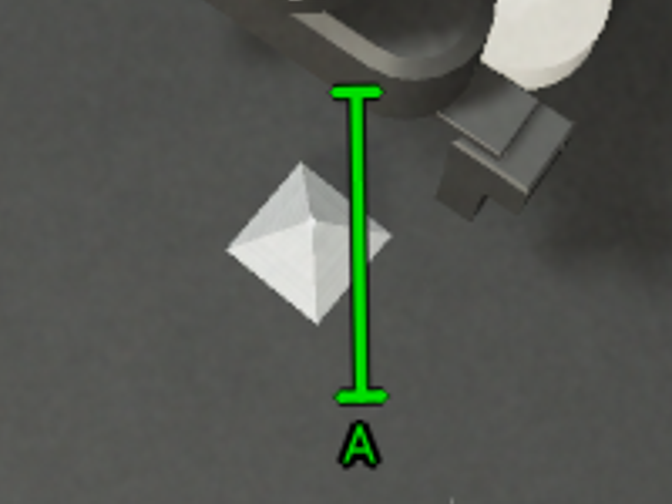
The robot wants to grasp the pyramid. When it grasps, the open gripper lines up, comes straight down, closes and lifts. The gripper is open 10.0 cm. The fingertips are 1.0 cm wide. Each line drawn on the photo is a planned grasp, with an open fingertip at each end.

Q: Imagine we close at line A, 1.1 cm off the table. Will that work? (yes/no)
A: no
